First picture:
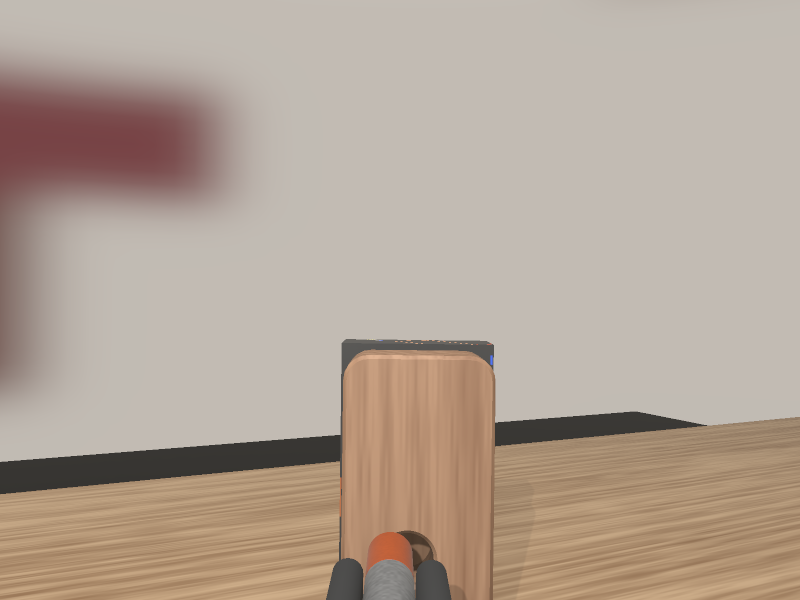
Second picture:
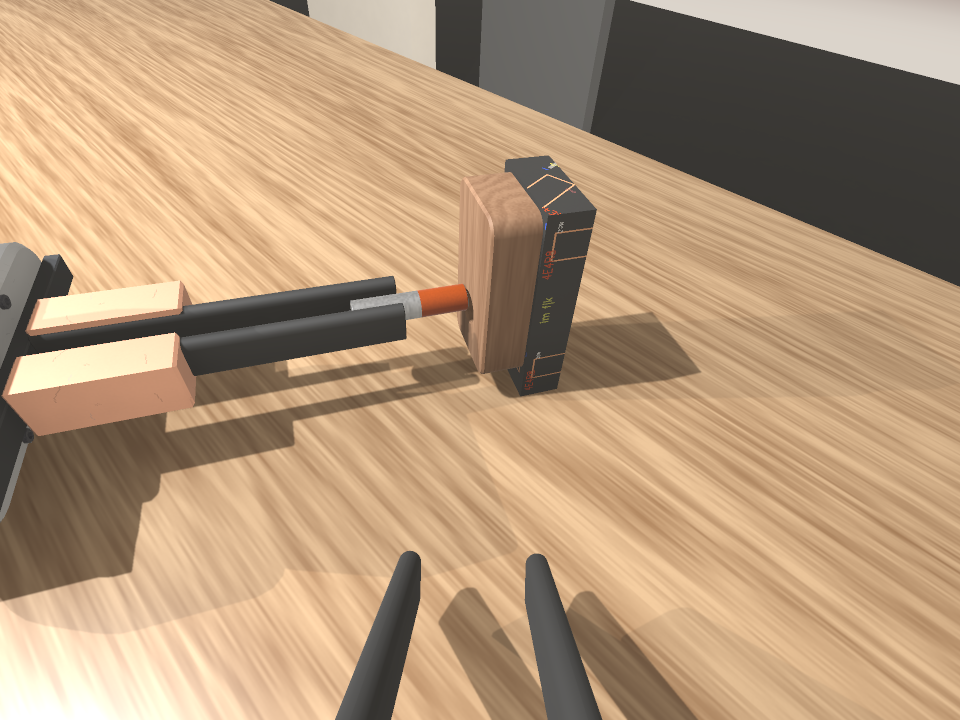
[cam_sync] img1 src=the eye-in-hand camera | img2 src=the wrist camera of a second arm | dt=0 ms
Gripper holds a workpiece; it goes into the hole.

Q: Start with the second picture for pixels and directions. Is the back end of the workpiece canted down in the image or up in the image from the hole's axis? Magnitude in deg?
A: 0°
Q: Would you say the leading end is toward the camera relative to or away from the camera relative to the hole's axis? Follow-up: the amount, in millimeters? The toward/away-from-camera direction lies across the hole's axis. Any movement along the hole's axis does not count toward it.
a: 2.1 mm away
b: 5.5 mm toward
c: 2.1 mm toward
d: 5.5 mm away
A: a
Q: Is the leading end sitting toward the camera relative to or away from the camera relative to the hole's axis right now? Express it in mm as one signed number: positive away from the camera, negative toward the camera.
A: +2.1
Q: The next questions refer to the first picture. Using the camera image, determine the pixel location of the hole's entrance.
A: (407, 560)
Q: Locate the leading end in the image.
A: (390, 553)
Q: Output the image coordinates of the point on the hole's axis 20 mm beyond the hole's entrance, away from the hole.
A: (408, 594)
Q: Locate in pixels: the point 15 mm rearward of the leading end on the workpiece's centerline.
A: (389, 577)
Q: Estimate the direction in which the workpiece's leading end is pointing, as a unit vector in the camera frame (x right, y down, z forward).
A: [-0.01, -0.01, 1.00]
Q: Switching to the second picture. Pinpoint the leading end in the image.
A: (465, 296)
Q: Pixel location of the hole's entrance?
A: (468, 306)
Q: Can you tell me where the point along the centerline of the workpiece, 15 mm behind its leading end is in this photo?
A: (427, 302)
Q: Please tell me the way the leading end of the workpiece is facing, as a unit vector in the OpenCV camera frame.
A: [0.95, -0.18, 0.25]
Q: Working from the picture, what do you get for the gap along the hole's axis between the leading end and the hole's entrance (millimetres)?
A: 0.2
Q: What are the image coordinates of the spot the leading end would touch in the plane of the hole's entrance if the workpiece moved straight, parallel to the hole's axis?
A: (465, 296)
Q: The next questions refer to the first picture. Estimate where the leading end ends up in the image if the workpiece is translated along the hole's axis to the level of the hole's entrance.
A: (390, 553)
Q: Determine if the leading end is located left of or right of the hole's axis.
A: Left
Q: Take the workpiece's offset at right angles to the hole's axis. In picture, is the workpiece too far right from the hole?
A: No
